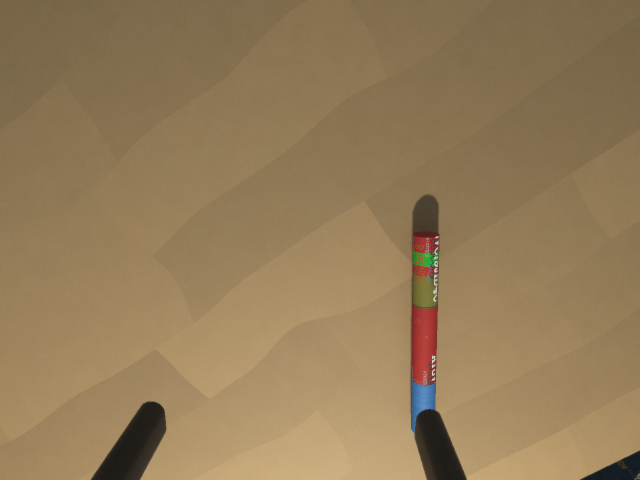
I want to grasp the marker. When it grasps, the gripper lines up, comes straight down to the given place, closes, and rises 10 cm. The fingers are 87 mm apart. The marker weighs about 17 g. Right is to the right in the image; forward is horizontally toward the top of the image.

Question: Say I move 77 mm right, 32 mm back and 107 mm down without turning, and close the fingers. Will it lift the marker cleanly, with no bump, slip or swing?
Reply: No.

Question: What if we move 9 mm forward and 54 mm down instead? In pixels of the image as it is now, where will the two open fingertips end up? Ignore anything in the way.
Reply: (208, 324) and (391, 329)

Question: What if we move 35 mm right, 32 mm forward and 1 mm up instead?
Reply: (263, 338) and (528, 345)

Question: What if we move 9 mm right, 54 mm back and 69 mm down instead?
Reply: (241, 415) and (398, 419)

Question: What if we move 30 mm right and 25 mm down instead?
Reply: (263, 377) and (475, 383)
